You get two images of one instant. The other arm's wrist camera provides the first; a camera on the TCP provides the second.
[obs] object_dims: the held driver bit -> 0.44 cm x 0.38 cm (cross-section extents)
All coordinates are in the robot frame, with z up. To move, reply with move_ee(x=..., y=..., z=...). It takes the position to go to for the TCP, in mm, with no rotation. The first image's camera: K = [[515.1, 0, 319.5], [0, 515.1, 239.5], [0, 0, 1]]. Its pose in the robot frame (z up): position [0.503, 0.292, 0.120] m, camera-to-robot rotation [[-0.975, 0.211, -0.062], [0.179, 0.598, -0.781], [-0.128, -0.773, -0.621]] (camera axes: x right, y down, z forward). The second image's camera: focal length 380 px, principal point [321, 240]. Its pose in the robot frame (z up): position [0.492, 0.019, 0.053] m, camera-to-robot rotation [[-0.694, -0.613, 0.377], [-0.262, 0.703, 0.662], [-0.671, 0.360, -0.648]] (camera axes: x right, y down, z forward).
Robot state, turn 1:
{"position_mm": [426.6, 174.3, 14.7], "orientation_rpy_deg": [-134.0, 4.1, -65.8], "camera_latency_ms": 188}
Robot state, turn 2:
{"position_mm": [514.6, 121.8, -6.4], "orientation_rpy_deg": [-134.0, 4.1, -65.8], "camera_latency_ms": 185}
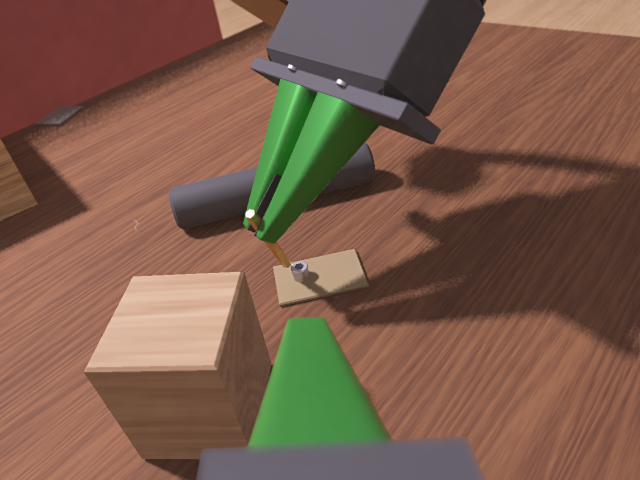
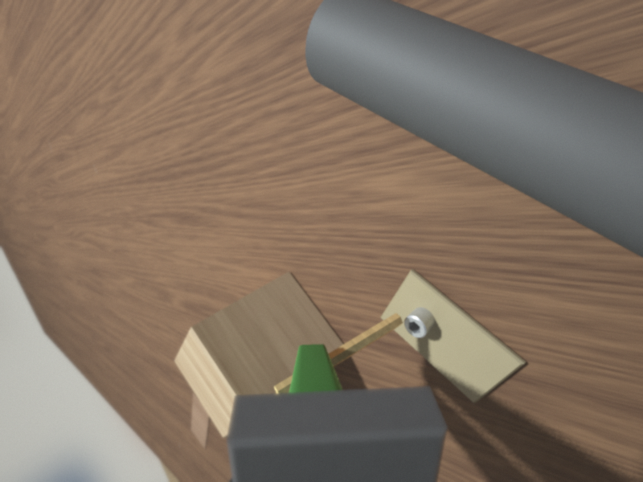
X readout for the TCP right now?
514.6 mm
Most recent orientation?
[-134.0, 4.1, -65.8]
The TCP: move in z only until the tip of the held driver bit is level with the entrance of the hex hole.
move_ee(x=514.6, y=121.8, z=-8.5)
